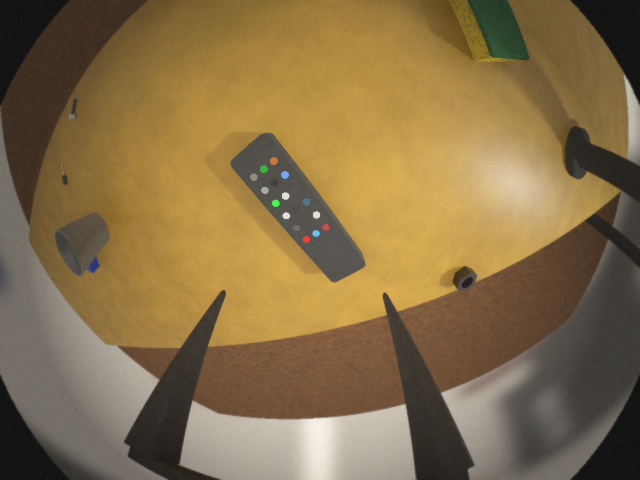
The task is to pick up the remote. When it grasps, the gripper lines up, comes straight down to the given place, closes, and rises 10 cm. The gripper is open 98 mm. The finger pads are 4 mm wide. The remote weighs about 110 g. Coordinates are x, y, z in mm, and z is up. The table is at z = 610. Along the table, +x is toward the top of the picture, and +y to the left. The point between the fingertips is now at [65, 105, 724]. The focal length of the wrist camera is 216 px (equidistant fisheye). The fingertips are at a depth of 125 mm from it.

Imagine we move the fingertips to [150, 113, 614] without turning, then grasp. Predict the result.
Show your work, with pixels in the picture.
Open fingertips: [247, 136] and [353, 134]
Their height above the table: 4 mm
Way in: clear.
The fingers overlap it by 14 mm from their tips.
They only catch its edge, so the first finger pushes it aside.
Answer: A finger catches its edge, and pushes it aside.
